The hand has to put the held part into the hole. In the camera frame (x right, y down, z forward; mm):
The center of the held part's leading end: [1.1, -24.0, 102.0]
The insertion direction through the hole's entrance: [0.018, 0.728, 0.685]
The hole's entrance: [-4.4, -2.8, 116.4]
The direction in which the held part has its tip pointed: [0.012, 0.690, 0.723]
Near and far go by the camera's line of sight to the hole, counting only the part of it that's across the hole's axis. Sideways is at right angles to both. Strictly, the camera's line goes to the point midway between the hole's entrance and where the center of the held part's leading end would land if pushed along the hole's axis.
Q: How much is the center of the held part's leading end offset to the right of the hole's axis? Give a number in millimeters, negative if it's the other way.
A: 6.1

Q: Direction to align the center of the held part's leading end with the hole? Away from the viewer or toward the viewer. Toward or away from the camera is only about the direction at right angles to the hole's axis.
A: toward

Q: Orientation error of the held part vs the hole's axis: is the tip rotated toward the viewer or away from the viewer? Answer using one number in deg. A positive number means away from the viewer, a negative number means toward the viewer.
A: 3.1

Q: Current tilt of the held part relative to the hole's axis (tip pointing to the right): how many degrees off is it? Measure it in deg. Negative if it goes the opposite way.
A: -0.2
